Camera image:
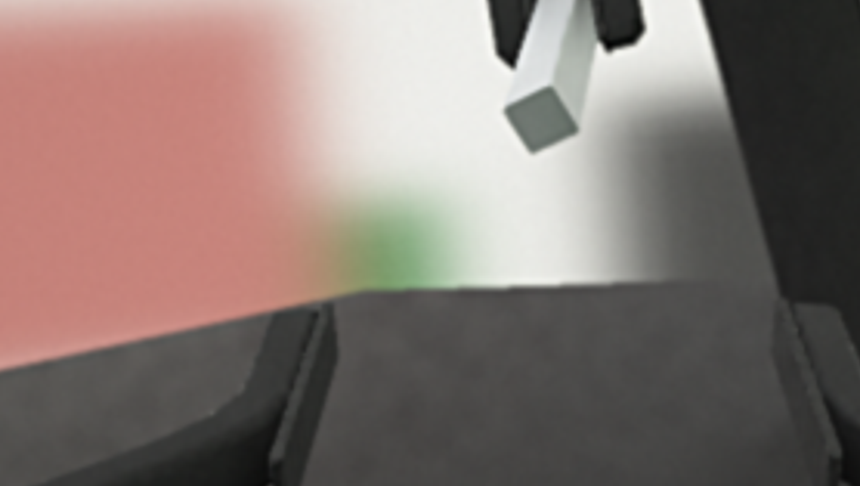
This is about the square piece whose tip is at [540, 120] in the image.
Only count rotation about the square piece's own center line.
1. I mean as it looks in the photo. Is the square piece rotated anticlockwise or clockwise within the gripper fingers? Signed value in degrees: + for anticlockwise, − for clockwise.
15
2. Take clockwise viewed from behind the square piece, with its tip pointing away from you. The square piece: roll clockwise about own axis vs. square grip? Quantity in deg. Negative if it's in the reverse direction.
15
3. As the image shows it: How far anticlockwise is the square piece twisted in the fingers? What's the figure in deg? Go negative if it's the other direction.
15
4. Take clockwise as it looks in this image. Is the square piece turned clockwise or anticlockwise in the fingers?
anticlockwise
